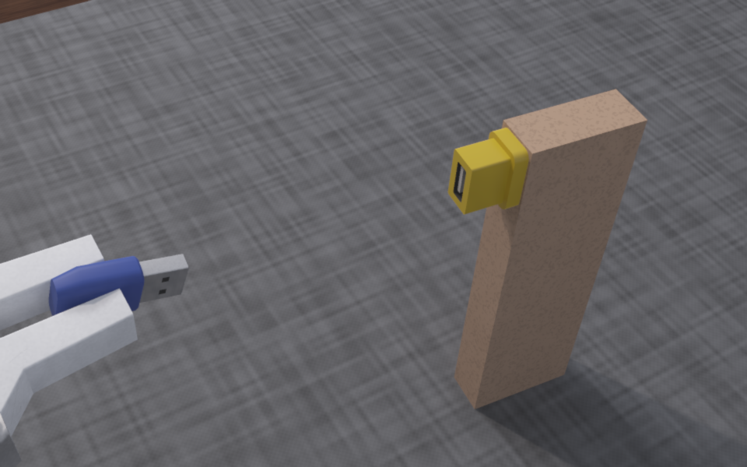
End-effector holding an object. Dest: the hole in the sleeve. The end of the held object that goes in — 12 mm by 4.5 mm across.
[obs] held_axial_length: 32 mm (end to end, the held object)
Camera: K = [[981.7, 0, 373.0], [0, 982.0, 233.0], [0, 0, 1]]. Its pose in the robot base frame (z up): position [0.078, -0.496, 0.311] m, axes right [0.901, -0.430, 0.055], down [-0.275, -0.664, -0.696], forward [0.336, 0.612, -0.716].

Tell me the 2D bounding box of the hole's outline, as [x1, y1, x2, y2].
[453, 160, 466, 203]

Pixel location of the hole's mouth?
x=459, y=182

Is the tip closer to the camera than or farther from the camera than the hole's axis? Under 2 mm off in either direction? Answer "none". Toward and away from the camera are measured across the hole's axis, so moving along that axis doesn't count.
Closer

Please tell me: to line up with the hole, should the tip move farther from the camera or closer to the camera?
Farther

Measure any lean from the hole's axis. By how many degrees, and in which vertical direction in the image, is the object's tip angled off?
5° down

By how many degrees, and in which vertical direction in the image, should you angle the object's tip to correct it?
5° up

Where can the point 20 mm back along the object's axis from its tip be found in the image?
x=104, y=289

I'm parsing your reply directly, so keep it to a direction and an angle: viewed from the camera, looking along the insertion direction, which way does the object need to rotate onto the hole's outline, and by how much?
counterclockwise 10°

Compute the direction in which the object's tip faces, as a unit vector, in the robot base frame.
[0.98, 0.04, -0.19]

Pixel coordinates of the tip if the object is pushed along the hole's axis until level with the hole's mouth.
x=478, y=185

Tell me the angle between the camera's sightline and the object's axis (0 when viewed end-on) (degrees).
72

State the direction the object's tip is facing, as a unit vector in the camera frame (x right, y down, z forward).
[0.85, -0.17, 0.49]

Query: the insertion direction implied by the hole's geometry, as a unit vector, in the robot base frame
[1.00, 0.00, 0.00]

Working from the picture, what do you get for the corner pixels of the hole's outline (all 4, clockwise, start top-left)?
x=457, y=160, x=466, y=171, x=461, y=203, x=453, y=192

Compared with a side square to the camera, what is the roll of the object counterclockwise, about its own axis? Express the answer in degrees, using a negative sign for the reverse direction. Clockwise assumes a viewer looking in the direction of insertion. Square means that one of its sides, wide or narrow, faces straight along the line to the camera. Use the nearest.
32

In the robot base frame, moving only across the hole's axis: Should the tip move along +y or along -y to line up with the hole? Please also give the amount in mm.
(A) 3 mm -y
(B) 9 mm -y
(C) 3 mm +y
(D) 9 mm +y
D

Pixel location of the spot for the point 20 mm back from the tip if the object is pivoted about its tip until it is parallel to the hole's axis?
x=104, y=297

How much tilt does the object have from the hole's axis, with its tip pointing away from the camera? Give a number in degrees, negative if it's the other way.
10

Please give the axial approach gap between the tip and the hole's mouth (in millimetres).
86

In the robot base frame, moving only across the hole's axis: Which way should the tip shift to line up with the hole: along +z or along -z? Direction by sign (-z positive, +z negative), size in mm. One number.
7

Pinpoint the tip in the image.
x=182, y=274
